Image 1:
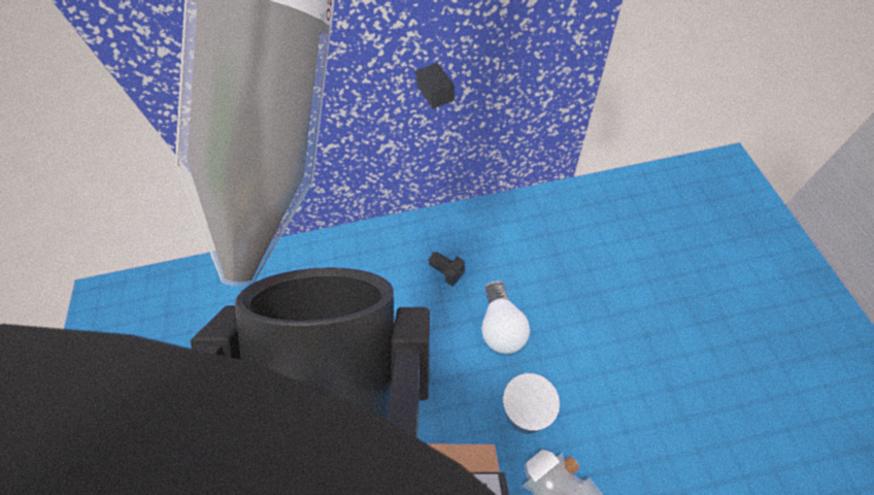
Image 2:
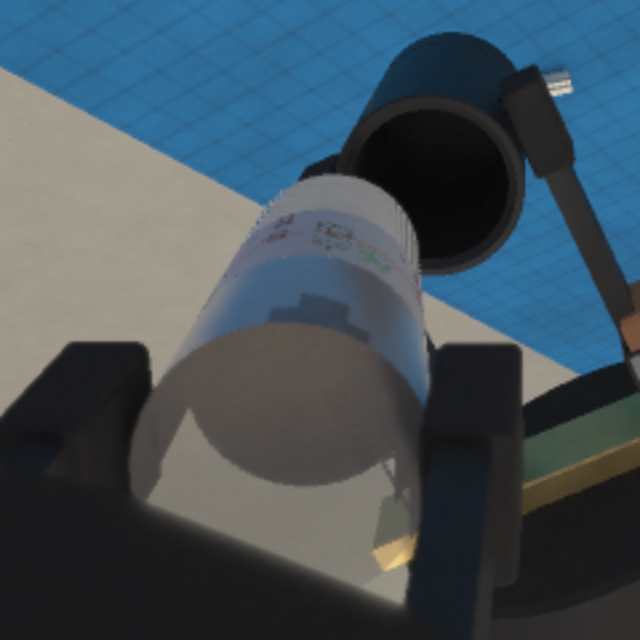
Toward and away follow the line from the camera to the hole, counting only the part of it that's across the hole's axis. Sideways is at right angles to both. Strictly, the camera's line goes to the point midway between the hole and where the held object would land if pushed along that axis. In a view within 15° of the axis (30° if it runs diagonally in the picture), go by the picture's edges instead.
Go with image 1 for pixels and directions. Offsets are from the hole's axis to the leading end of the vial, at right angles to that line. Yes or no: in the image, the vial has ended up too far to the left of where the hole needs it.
Yes

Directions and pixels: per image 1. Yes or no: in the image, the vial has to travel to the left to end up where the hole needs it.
No

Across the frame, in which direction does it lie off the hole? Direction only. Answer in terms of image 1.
left

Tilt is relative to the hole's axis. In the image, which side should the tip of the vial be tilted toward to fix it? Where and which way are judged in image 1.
Right

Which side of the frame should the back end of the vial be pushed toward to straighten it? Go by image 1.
Left

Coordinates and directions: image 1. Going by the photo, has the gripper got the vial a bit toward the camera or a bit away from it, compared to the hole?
A bit away from the camera, 5.6 mm.
